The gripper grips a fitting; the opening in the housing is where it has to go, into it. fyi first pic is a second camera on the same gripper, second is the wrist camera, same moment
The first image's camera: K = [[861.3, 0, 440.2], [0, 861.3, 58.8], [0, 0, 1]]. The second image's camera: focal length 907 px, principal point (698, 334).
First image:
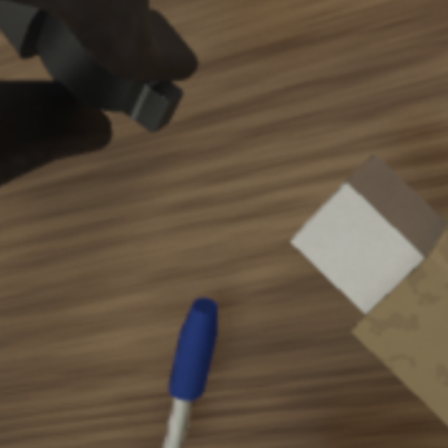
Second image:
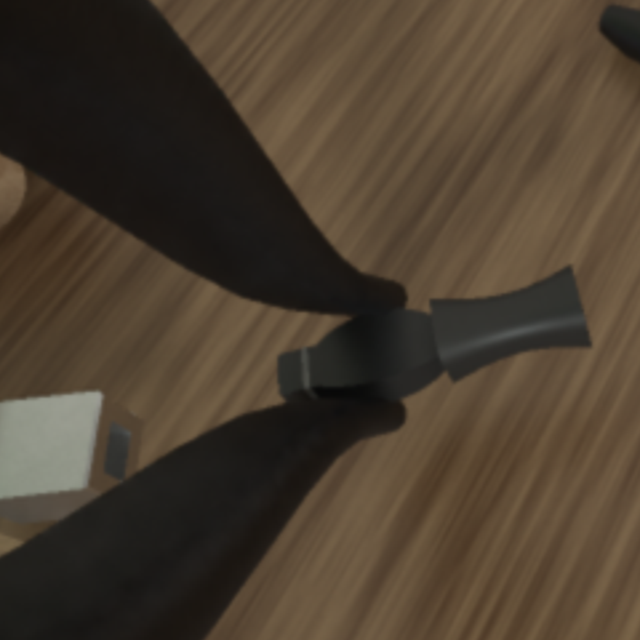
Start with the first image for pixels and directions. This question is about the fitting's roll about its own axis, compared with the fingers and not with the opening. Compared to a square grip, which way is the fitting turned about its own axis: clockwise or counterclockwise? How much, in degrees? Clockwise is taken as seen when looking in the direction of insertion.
30° clockwise
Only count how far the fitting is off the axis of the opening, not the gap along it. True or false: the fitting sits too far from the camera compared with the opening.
False
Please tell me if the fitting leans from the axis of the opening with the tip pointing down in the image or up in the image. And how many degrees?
7° up
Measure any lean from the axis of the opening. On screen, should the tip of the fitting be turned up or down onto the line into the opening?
down
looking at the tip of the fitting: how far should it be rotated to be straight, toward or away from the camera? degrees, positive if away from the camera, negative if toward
+4°
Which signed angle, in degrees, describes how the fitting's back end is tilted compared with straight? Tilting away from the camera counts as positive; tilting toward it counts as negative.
+4°
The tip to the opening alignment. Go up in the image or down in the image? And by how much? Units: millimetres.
8 mm up
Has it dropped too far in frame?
Yes
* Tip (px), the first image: (169, 113)
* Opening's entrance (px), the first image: (332, 195)
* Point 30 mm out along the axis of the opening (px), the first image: (191, 59)
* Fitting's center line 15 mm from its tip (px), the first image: (89, 54)
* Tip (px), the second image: (283, 381)
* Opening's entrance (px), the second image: (117, 451)
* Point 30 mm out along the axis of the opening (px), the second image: (331, 426)
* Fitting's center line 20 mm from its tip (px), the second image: (425, 345)
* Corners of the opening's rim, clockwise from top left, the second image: (111, 420), (131, 432), (123, 482), (102, 472)
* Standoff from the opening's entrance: 26 mm
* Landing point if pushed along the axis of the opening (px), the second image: (92, 403)
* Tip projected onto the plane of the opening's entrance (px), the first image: (294, 234)
